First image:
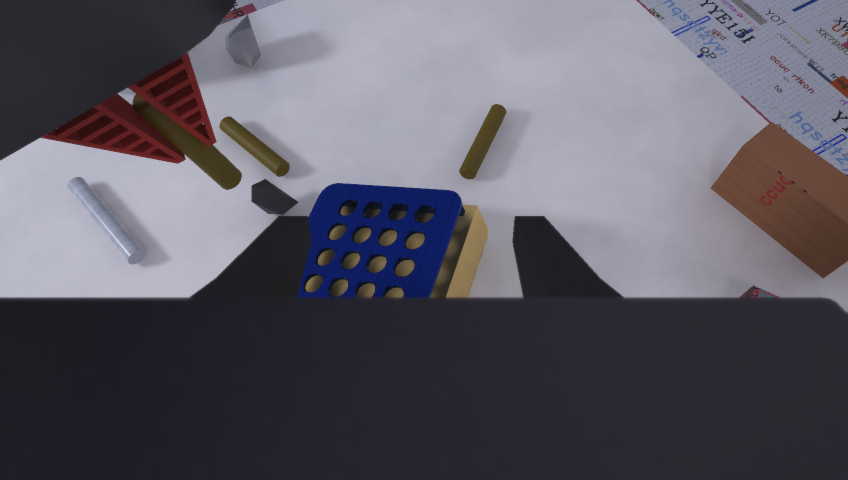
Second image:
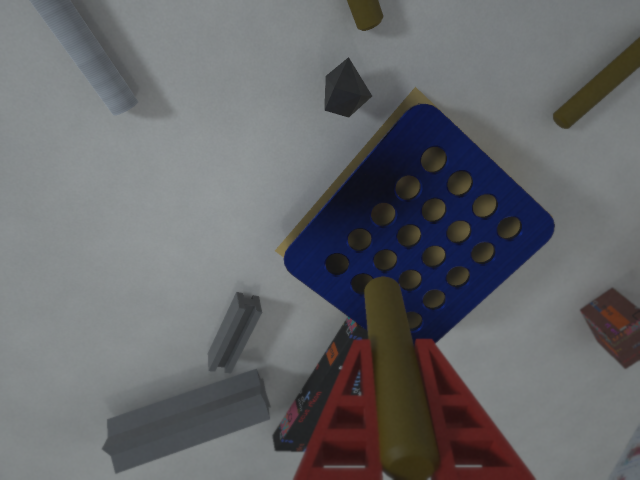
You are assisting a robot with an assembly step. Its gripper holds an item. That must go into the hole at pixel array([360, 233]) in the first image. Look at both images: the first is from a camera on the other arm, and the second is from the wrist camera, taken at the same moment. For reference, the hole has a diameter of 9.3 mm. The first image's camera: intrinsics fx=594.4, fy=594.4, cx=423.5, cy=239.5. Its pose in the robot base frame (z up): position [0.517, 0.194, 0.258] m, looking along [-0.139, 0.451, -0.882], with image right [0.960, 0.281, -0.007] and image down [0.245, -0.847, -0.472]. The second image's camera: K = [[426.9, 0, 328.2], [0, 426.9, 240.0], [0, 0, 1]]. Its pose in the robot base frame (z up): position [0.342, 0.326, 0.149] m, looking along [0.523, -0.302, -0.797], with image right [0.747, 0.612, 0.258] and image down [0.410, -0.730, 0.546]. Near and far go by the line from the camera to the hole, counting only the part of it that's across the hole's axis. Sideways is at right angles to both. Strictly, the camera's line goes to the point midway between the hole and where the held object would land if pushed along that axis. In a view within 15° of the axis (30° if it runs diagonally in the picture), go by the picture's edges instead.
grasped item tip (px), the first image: (232, 181)
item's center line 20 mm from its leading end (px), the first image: (199, 149)
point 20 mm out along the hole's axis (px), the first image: (341, 207)
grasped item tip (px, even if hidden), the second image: (382, 289)
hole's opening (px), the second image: (434, 211)
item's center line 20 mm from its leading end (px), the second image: (390, 343)
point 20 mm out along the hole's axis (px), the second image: (447, 228)
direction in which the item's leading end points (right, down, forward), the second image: [0.02, -0.46, 0.89]
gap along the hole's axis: 60.2 mm
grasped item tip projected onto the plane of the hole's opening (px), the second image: (365, 215)
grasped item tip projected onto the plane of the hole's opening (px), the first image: (311, 263)
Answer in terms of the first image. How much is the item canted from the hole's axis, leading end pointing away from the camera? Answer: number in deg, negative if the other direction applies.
+6
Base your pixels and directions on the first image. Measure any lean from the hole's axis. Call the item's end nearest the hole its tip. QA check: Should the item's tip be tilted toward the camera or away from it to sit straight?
The tip should be tilted 6° toward the camera.
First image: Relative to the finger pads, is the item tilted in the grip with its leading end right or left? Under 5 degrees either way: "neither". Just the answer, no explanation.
neither
